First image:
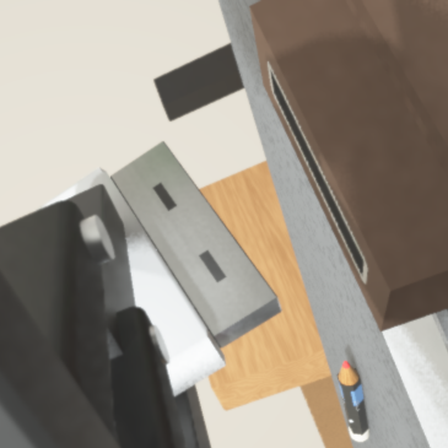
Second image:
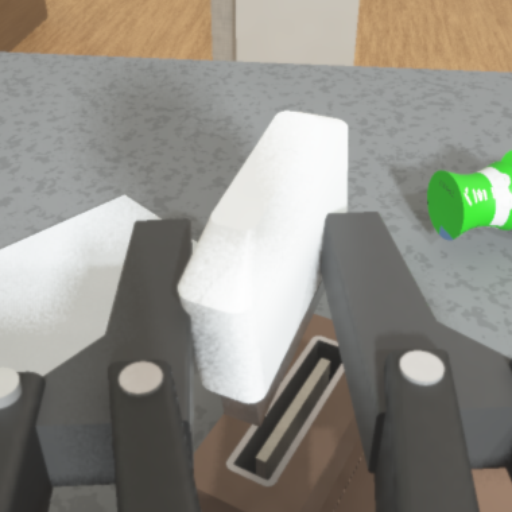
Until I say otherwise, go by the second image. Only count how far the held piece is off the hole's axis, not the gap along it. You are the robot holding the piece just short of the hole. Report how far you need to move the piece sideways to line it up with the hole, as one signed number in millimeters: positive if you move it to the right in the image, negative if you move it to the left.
+2.7 mm
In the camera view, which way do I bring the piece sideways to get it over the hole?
To the right
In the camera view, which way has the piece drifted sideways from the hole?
To the left
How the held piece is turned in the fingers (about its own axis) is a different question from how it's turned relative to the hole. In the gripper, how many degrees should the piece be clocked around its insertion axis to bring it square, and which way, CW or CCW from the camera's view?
28° CCW
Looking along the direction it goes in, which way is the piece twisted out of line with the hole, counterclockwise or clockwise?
It's twisted 4° counterclockwise out of line.
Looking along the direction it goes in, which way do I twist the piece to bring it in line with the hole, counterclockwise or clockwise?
Twist it 4° clockwise.
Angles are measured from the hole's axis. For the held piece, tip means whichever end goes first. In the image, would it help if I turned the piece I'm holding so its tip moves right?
No
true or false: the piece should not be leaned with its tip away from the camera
true
